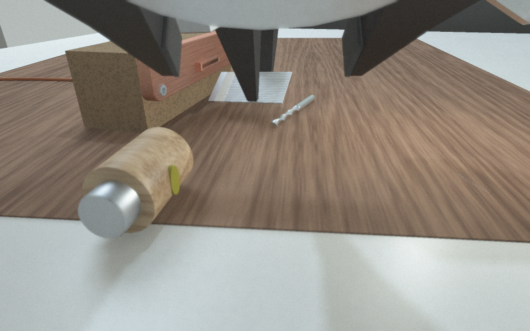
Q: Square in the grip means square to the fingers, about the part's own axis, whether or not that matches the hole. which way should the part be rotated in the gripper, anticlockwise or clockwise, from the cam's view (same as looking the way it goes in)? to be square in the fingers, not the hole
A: clockwise
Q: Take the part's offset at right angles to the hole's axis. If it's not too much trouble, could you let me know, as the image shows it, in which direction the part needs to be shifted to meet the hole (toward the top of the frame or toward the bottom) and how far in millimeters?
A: Toward the top of the frame, 14.0 mm
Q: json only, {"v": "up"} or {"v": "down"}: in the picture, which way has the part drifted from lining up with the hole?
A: {"v": "down"}
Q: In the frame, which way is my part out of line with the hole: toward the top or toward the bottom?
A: bottom
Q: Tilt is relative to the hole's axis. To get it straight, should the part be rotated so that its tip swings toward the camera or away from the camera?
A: Toward the camera
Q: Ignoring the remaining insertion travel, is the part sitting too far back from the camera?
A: No.
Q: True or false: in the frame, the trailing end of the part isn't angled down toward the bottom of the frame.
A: True
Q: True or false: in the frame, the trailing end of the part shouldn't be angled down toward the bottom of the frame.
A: False
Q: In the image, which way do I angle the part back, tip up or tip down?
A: Tip up
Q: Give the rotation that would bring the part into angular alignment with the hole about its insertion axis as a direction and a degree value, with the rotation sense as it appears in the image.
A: clockwise 31 deg
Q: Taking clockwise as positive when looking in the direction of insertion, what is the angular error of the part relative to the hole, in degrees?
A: -31°
